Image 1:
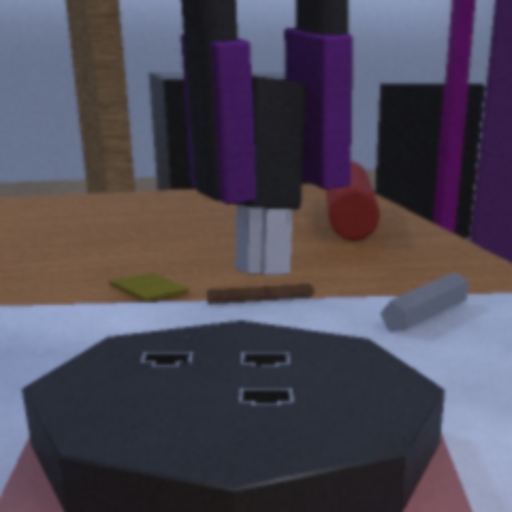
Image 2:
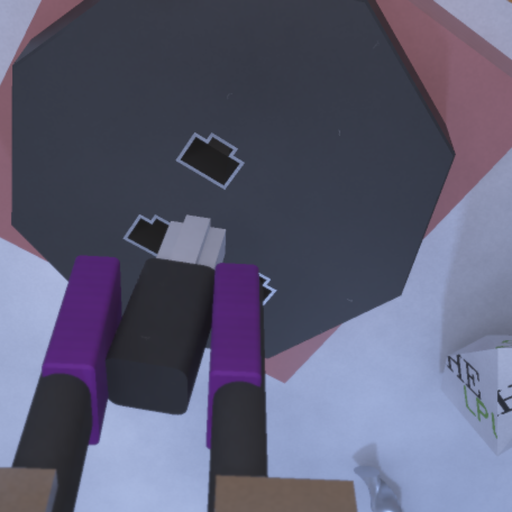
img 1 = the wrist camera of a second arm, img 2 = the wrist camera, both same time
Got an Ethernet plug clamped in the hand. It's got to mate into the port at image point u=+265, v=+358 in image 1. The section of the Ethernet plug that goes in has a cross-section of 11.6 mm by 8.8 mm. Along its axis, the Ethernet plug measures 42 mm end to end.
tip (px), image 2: [198, 236]
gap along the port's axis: 32.2 mm
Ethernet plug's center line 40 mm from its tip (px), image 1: [268, 89]
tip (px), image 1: [262, 272]
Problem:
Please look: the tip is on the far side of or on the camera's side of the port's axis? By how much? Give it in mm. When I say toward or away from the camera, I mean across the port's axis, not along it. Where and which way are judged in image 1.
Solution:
camera's side, 27.1 mm
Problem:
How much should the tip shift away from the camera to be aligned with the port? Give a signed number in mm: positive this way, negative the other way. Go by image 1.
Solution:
+27.1
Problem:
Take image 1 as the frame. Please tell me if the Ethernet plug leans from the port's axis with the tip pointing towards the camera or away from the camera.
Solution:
towards
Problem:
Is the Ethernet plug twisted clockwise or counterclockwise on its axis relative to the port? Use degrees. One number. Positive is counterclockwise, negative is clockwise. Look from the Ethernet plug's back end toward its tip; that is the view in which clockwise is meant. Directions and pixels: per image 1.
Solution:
+30
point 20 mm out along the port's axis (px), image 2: [143, 285]
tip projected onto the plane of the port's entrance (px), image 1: [264, 395]
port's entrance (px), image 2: [155, 239]
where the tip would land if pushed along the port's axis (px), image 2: [211, 163]
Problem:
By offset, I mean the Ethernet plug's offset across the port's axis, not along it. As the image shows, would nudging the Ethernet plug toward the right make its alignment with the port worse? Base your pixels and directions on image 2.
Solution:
Yes
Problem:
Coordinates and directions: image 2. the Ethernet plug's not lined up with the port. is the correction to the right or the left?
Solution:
to the left
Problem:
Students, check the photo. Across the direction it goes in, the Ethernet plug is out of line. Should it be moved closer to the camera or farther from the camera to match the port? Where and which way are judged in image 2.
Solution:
Farther
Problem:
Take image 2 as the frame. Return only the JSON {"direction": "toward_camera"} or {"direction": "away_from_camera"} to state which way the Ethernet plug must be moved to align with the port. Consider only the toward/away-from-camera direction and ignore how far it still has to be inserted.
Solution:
{"direction": "away_from_camera"}
